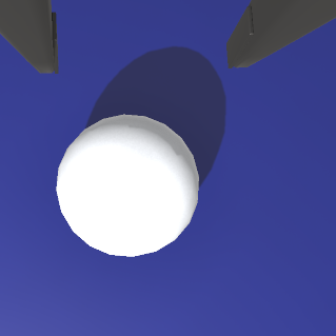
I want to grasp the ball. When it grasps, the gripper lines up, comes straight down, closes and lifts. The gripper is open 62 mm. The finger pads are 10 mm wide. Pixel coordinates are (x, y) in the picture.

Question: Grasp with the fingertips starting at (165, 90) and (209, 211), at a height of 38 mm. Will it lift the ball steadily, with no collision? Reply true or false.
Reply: false
